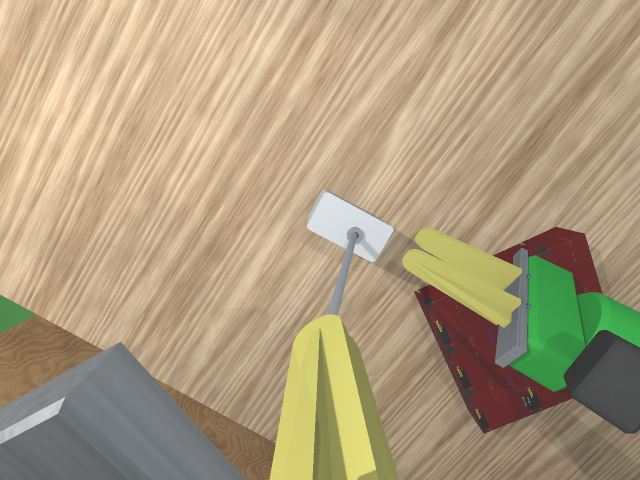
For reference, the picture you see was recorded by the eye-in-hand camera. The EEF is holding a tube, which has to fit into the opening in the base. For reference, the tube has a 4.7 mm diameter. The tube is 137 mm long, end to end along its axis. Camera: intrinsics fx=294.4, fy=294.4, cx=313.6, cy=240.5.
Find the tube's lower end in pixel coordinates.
[354, 235]

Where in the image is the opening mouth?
[355, 235]

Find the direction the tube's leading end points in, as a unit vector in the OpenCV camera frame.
[0.21, -0.35, 0.91]

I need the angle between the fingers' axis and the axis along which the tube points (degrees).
13°

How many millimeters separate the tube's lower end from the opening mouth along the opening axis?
Unclear when looking along the axis: roughly 0 to 8 mm. A look from the side would help.

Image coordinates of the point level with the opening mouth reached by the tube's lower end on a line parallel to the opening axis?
[353, 234]

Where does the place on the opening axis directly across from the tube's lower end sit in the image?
[355, 236]

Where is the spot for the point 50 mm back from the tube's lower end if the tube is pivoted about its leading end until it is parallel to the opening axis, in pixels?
[366, 253]

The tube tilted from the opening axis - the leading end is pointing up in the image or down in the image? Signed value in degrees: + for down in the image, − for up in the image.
-7

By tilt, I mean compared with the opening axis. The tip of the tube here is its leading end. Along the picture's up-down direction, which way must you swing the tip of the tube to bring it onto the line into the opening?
Downward

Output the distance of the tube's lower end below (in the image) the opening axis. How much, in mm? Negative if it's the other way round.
-0.8

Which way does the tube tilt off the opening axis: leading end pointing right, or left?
right

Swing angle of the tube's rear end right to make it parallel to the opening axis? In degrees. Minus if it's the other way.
+13

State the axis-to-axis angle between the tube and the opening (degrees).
15°
